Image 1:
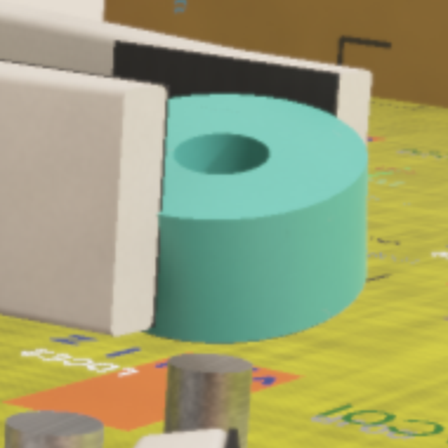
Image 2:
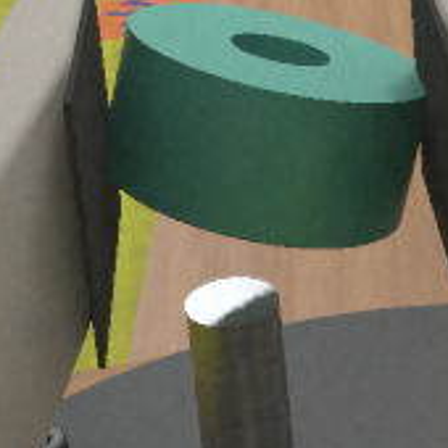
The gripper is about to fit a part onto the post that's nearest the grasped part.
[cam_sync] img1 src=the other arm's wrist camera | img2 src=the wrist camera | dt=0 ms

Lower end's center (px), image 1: [224, 274]
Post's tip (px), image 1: [210, 363]
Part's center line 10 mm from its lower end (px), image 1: [222, 184]
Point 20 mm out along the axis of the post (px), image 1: [223, 169]
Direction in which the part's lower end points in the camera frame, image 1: [-0.04, 0.87, 0.50]
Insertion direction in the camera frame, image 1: [-0.09, 0.97, 0.21]
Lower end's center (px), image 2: [250, 186]
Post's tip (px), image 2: [232, 301]
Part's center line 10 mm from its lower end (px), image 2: [273, 84]
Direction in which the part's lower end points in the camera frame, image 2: [-0.20, 0.96, 0.17]
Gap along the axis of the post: 10.0 mm
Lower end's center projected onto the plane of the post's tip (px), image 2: [260, 283]
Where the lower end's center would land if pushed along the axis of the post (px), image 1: [217, 372]
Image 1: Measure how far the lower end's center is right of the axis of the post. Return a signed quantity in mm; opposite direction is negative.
0.8
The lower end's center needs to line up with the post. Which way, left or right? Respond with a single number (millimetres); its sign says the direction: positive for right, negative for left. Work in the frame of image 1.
-0.8
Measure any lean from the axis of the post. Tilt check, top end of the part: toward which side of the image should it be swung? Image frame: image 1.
Right
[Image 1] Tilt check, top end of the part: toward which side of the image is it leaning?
Left
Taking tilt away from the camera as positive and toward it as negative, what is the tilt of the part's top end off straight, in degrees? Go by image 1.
-17°
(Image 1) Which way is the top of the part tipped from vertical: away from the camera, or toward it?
toward
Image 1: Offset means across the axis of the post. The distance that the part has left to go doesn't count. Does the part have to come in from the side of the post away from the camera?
No
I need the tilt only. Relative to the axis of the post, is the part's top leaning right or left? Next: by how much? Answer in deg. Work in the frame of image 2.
Right, 17°
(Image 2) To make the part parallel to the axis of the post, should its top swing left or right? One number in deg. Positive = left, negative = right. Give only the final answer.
17
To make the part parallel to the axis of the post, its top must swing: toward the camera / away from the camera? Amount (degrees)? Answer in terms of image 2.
Toward, 6°
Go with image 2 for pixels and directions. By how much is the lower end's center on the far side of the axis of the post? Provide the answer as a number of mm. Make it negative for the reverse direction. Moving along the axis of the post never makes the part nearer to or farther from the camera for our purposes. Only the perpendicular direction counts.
2.8
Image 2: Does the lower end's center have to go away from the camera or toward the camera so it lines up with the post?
Toward
